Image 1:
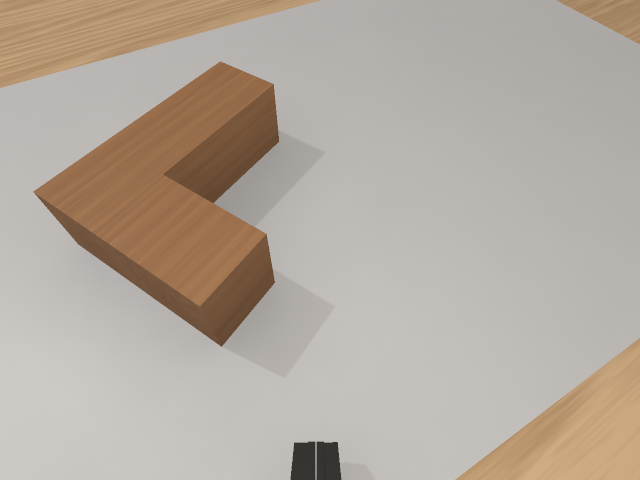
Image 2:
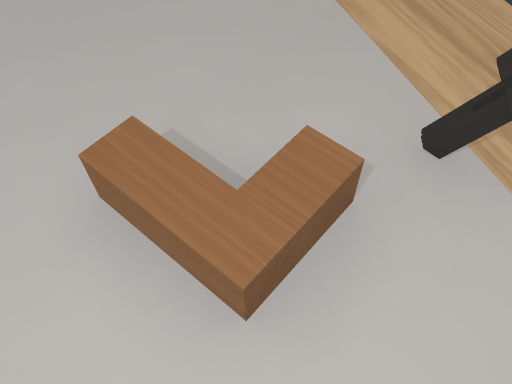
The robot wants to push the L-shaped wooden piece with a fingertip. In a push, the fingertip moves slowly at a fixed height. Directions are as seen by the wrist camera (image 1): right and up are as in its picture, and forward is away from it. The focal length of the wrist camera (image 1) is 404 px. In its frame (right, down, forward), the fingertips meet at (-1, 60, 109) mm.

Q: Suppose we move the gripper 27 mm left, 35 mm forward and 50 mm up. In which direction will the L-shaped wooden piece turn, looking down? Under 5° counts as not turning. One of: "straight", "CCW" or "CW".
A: straight

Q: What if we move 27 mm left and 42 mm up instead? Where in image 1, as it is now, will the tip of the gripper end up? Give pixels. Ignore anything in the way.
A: (214, 307)
